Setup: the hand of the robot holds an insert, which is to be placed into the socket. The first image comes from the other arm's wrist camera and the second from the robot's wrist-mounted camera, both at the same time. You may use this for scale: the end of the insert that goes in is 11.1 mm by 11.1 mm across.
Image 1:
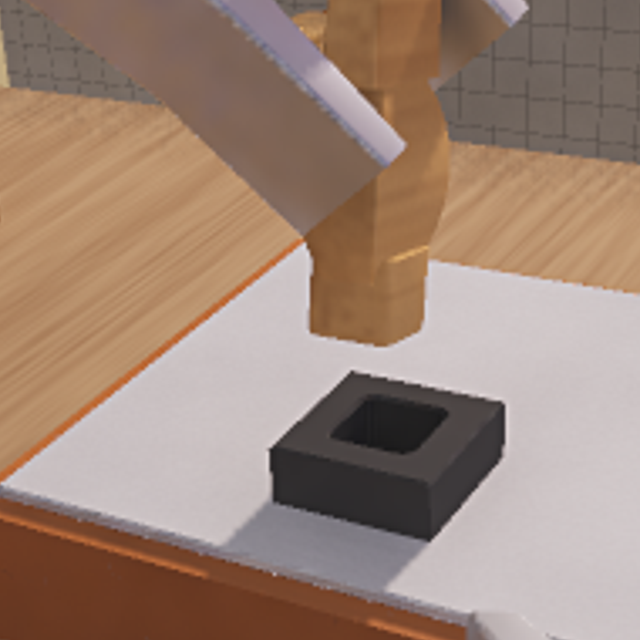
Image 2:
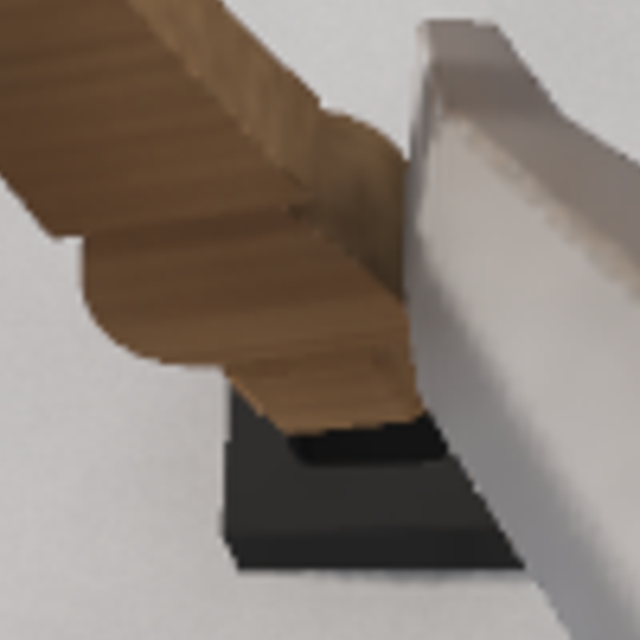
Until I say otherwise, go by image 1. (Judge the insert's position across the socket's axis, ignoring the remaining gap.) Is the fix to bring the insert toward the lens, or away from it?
Toward the lens, 1.2 mm.

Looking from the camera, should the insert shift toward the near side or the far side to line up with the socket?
Near side

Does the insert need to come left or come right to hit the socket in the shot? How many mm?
Right, 2.3 mm

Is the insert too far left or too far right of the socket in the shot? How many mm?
Left, 2.3 mm

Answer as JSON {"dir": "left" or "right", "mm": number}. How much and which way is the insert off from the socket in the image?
{"dir": "left", "mm": 2.3}

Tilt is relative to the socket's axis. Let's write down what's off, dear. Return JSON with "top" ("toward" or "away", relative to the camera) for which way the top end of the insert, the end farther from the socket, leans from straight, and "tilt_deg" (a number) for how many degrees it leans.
{"top": "away", "tilt_deg": 12}

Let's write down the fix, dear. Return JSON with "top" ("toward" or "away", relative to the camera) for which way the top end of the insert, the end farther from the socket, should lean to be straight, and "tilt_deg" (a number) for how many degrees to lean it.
{"top": "toward", "tilt_deg": 12}

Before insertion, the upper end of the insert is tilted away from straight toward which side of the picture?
Right

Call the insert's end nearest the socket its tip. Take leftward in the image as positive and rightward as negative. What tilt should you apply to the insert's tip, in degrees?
-5°
